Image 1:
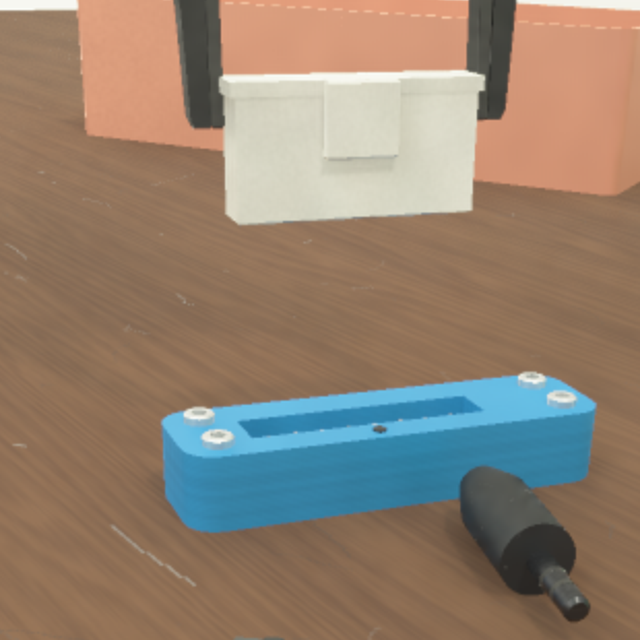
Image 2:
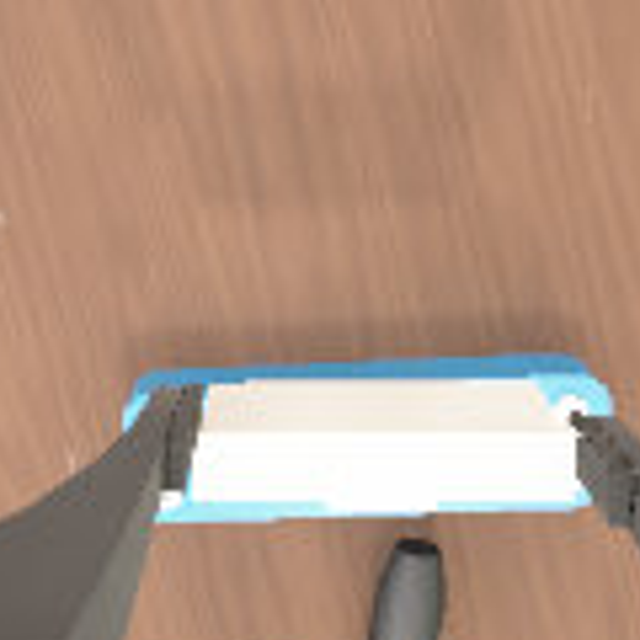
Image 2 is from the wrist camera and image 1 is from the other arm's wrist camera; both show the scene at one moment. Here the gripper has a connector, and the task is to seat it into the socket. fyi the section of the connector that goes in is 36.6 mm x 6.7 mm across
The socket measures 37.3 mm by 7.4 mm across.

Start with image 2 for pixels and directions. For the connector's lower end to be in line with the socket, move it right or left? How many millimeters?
5.2 mm left
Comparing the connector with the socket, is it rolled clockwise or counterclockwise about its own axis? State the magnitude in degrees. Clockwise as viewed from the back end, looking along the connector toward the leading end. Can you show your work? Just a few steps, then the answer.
Across its leading end, its midline runs from (211, 410) to (532, 408)
Matched to the socket, that would run from (211, 415) to (532, 403)
So it's rolled about 2° clockwise
So: 2° clockwise
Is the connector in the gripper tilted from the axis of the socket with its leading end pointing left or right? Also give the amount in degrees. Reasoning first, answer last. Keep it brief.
Leading end at (370, 409)
10 mm back along its center line: (376, 437)
If it were straight, that would be at (377, 437)
The difference has a component of 0.9 px left
At about 9.42 px/mm, that's 0.9 / 9.42 = 0.1 mm
Its back end leans asin(0.1 / 10) = 1° that way, so its leading end points right
So: 1° right
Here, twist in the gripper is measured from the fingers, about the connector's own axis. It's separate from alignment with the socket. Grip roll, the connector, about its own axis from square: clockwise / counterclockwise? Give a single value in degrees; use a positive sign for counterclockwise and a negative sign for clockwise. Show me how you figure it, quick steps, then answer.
Across its leading end, its midline runs from (211, 410) to (532, 408)
Square in the fingers, that would run from (211, 398) to (531, 420)
So it's rolled about 4° counterclockwise
So: 4
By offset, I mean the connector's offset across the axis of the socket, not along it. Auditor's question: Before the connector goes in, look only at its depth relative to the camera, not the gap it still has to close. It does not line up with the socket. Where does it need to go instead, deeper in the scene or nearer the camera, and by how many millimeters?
Deeper in the scene, 14.2 mm
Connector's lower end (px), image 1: (350, 214)
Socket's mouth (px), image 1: (362, 415)
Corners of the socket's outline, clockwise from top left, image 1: (236, 421), (463, 395), (484, 411), (252, 438)
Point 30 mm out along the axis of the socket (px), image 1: (369, 209)
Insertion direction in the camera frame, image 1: [-0.03, 0.87, 0.50]
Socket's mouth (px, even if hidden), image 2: (335, 454)
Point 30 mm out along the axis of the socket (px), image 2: (347, 542)
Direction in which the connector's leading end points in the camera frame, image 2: [0.05, -0.28, 0.96]
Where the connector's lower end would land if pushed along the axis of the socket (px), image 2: (356, 350)
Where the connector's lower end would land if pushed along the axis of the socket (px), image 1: (346, 383)
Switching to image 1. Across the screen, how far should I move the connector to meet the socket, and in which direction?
2.7 mm to the right
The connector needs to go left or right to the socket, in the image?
Right
